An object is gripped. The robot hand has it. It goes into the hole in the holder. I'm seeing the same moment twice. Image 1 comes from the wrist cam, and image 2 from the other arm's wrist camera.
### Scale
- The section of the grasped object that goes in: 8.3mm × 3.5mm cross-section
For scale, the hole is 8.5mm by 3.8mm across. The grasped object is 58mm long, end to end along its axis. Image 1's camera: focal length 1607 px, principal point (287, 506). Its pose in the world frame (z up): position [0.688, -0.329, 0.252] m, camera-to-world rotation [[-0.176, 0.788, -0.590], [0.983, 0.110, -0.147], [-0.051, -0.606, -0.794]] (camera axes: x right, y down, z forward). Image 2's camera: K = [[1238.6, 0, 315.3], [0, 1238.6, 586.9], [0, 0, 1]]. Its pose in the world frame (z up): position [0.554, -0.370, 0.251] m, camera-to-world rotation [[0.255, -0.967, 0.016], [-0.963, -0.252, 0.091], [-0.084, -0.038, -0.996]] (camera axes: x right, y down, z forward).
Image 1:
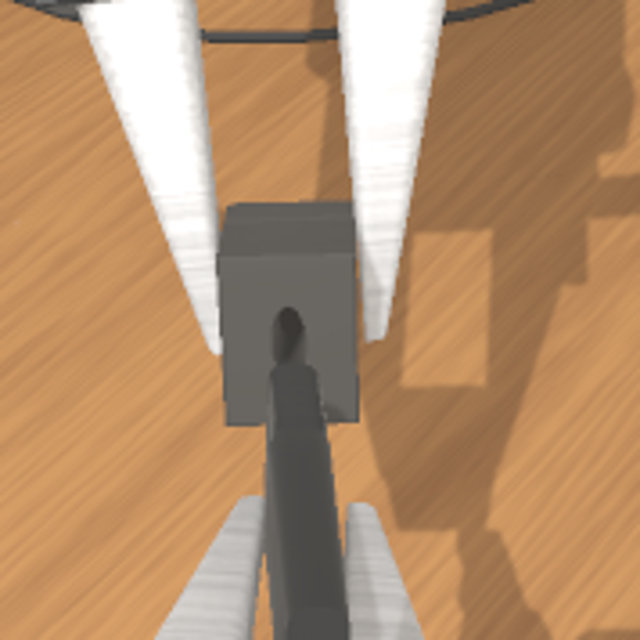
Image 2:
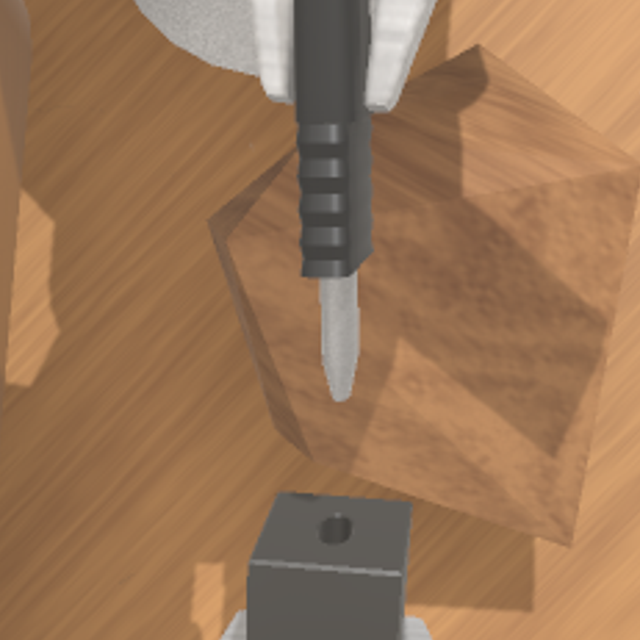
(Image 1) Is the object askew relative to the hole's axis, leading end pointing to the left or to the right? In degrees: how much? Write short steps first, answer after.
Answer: Leading end at (285, 391)
50 mm back along its center line: (310, 622)
If it were straight, that would be at (267, 621)
The difference has a component of 42.5 px to the right
At about 12.54 px/mm, that's 42.5 / 12.54 = 3.4 mm
Its back end leans asin(3.4 / 50) = 4° that way, so its leading end points to the left
Answer: 4° left
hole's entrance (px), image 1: (289, 343)
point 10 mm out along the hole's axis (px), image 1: (286, 374)
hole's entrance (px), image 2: (335, 528)
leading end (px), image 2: (341, 396)
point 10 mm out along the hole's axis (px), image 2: (339, 441)
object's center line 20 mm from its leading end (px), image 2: (337, 197)
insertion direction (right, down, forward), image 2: [-0.04, 0.90, 0.43]
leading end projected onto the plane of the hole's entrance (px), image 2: (335, 528)
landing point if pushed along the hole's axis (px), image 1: (289, 343)

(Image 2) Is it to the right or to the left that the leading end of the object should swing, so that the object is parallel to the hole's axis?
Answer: left

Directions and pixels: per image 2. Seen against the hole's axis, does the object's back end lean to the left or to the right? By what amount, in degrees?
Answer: 4° left
